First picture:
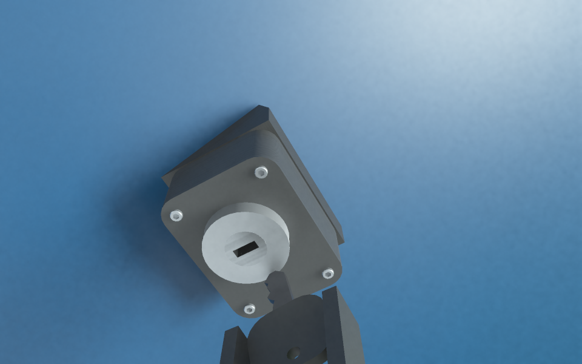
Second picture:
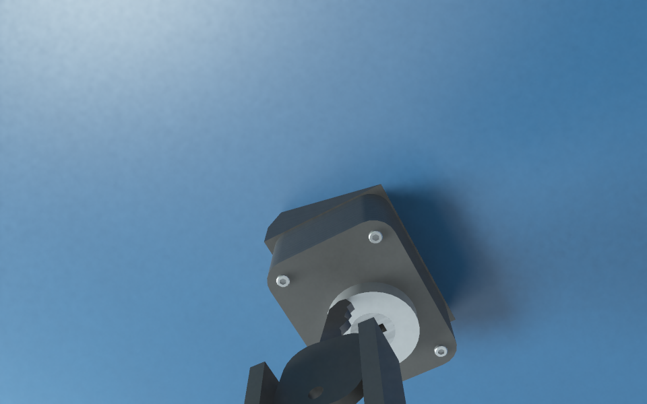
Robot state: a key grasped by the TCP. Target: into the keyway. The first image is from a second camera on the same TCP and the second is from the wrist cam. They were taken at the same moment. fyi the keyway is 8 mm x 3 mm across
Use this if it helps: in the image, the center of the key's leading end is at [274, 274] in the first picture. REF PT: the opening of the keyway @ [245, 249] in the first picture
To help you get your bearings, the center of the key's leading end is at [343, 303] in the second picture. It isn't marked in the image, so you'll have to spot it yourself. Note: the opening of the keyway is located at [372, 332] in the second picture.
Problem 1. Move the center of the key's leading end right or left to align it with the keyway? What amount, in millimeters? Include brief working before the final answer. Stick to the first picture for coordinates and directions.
Tip at [274, 274], keyway at [245, 249]
Gap along the axis ≈ 0.3 mm
Pushed straight in, it lands at [274, 274]
Its miss has a component of 29.0 px right
Scale that way ≈ 3.14 px/mm
Offset = 29.0 / 3.14 = 9.2 mm
Answer: Left, 9.2 mm
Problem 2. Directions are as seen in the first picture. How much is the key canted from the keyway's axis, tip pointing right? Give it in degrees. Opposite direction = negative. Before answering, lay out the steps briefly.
Tip at [274, 274]
30 mm back along its center line: [290, 336]
If it were straight, that would be at [274, 343]
The difference has a component of 16.3 px right
At about 3.64 px/mm, that's 16.3 / 3.64 = 4.5 mm
Its tail end leans asin(4.5 / 30) = 9° that way, so its tip points left
Answer: -9
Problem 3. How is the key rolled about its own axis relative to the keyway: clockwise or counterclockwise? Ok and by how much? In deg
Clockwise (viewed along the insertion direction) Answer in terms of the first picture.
Clockwise, 2 degrees
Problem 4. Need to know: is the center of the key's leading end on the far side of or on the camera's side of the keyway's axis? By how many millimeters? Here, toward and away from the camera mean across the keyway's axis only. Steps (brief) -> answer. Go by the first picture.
The first picture: tip at [274, 274], keyway at [245, 249]
The second picture: tip at [343, 303], keyway at [372, 332]
Let g be the gap along the axis, d the offset away from the first picture's camera, and s the offset to the right in the first picture
s ≈ 9.2 mm
In the first picture it looks 7.6 mm out along the axis: 0.59 g + 0.81 d - 0.04 s = 7.6
In the second picture it looks -8.7 mm out along the axis: 0.57 g - 0.81 d - 0.12 s = -8.7
Solving: g = 0.3 mm, d = 9.6 mm
Answer: Far side, 9.6 mm
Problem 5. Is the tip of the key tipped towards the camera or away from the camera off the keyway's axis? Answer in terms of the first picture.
Away
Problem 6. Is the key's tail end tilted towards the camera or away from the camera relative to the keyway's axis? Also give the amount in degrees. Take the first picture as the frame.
Towards, 5 degrees
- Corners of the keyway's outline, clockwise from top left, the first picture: [232, 251], [254, 240], [259, 247], [237, 257]
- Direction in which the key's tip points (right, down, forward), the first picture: [-0.18, -0.41, 0.89]
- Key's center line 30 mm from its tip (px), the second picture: [325, 374]
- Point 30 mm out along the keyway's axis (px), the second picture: [378, 401]
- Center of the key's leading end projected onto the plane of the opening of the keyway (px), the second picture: [343, 302]
